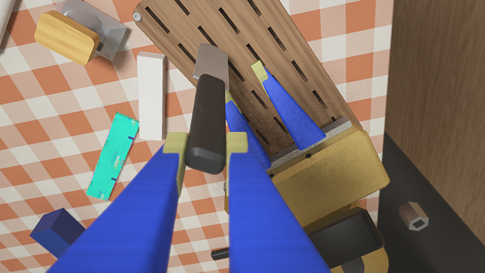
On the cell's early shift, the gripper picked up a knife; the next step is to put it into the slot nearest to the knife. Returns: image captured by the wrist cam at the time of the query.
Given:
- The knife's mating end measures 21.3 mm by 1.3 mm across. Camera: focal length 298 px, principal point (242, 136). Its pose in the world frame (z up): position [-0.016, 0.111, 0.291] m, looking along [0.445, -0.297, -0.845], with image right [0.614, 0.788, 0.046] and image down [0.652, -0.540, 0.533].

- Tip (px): (213, 46)
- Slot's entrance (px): (208, 38)
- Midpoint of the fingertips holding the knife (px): (207, 140)
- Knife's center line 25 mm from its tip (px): (213, 57)
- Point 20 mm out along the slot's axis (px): (207, 45)
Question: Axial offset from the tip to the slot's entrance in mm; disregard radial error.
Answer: Unclear when looking along the axis: about 5 to 31 mm. A look from the side would settle it.
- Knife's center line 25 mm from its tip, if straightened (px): (212, 56)
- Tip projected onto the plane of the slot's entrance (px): (214, 42)
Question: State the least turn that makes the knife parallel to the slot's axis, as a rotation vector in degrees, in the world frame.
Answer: [0, -2, 0]
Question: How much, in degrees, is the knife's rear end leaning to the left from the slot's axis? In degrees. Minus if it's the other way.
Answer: -1
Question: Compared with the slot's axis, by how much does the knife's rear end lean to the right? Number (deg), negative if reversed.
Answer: 1
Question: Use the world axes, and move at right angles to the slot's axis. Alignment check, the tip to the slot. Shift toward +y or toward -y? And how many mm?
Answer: 1.4 mm -y
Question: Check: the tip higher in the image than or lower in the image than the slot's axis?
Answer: Lower
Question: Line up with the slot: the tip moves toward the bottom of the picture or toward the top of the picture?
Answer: Up
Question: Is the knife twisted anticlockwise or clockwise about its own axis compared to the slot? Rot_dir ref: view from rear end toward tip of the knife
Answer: Anticlockwise
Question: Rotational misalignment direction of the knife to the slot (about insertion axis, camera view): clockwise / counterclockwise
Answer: counterclockwise
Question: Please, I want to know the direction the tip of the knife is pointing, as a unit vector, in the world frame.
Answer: [-0.03, 0.01, -1.00]
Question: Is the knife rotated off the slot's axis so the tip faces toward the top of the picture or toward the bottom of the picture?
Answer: Up
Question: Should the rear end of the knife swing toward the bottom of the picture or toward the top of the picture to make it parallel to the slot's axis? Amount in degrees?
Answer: 2 deg up
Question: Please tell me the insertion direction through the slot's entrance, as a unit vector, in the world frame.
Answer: [0.00, 0.00, -1.00]
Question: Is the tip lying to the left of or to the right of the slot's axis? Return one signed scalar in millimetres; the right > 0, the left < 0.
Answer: 4.1
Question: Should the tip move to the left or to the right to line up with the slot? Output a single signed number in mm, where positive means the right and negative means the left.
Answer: -4.1
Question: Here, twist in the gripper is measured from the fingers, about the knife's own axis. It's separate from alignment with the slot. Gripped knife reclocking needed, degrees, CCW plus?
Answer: +23°
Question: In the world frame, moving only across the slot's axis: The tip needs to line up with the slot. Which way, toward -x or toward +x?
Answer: -x
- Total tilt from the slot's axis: 2 deg
